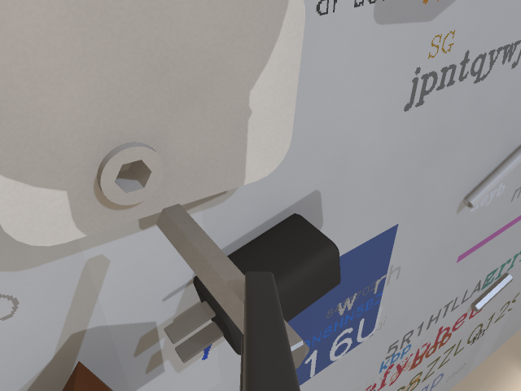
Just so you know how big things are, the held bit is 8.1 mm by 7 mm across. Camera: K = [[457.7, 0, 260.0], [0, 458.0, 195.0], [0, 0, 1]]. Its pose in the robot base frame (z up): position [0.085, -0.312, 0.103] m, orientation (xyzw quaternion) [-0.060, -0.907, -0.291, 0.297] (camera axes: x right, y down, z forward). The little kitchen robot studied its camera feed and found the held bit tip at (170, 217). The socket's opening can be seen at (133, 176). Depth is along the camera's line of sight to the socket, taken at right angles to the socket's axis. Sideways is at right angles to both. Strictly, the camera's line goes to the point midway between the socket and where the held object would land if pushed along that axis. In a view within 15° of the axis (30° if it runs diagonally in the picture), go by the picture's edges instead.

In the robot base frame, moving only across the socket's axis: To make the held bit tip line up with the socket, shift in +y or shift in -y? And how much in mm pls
7.6 mm -y
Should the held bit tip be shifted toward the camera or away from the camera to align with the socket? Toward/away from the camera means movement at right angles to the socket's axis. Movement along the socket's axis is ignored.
Toward
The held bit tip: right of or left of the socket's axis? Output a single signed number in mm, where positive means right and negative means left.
+0.5
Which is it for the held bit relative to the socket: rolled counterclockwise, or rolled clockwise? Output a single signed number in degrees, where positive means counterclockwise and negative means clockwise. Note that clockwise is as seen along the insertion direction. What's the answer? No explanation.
0.0
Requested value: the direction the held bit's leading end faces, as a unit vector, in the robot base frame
[0.00, 0.00, -1.00]
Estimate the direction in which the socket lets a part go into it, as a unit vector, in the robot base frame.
[0.00, 0.00, -1.00]
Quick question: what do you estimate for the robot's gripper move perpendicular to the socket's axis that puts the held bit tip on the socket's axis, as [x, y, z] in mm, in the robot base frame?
[4.7, -7.6, 0.0]
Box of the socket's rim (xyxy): [115, 160, 150, 192]
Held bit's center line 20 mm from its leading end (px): (214, 268)
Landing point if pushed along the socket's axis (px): (154, 198)
